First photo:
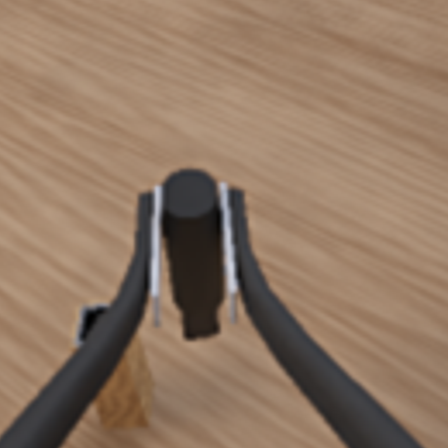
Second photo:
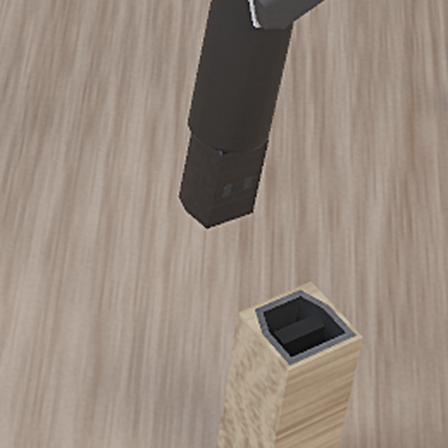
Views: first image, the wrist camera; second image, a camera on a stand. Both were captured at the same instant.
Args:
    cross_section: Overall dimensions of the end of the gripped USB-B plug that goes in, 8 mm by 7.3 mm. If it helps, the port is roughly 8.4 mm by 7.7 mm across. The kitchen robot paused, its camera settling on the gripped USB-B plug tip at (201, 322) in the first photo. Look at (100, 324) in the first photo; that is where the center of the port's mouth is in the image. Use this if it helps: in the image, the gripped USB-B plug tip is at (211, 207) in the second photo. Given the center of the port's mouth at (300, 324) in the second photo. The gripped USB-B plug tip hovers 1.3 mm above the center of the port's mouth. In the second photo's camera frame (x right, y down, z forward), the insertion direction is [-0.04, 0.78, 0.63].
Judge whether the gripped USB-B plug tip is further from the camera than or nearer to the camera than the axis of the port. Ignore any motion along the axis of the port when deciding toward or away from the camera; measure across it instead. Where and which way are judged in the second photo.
Further
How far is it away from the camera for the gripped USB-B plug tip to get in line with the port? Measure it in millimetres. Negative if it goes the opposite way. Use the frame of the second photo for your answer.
-16.6
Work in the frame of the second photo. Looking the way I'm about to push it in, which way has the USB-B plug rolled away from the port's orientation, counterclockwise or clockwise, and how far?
Counterclockwise, 5°.
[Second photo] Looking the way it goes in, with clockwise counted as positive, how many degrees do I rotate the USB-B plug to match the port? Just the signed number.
+5
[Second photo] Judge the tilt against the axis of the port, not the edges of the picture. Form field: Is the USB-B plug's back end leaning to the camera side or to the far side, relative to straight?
The back end leans 9° to the far side.
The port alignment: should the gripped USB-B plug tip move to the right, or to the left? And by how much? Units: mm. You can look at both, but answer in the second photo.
Right, 13.4 mm
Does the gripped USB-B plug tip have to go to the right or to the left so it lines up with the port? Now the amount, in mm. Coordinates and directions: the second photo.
Right, 13.4 mm
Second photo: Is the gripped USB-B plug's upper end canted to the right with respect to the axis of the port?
Yes
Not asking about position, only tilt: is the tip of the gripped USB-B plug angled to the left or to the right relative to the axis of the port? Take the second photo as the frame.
Left
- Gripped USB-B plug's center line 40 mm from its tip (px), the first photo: (190, 210)
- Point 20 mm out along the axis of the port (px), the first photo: (78, 263)
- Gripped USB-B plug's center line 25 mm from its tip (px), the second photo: (245, 44)
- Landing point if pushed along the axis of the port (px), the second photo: (210, 214)
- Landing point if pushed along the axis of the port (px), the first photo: (202, 326)
